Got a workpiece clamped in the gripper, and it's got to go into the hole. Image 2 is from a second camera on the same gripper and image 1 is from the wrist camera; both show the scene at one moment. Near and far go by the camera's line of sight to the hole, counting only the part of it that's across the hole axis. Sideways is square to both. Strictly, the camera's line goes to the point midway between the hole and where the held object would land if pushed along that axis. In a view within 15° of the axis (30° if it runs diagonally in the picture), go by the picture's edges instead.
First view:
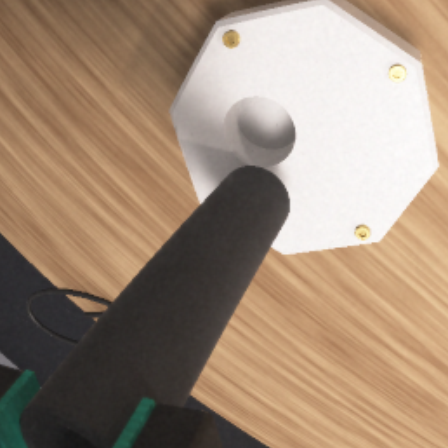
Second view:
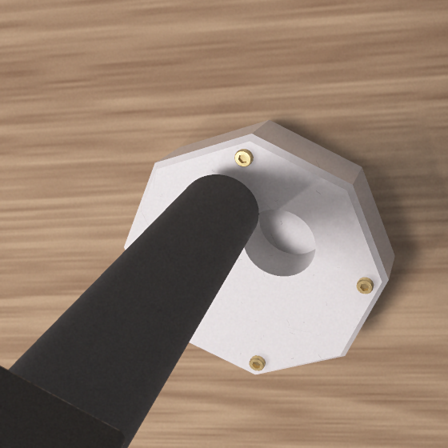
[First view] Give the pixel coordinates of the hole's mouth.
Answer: (258, 132)

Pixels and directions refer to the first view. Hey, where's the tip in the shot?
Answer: (254, 200)

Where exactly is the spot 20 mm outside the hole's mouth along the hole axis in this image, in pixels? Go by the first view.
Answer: (243, 156)

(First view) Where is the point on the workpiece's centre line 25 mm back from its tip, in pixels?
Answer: (230, 233)

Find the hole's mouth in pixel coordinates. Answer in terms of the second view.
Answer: (279, 243)

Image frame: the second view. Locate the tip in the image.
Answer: (220, 210)

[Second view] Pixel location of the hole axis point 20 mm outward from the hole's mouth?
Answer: (258, 274)

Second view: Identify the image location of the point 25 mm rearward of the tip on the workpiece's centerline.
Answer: (192, 247)

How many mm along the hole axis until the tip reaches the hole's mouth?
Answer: 7.3 mm

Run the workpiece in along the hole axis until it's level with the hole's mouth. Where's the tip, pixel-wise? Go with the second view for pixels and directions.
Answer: (229, 201)

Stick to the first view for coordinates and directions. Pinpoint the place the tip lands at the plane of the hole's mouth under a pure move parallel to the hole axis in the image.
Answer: (259, 191)

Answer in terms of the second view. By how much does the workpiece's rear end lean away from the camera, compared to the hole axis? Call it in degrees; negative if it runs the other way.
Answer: -4

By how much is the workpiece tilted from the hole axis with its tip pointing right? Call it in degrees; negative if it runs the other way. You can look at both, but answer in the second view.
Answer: -4

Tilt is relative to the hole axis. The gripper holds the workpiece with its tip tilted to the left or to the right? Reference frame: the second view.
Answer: The tip is tilted to the left.

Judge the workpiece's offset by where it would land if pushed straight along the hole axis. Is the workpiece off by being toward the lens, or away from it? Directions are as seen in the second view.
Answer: Toward the lens, 1.0 mm.

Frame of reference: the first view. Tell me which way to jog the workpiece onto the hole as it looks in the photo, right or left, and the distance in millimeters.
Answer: Left, 10.3 millimeters
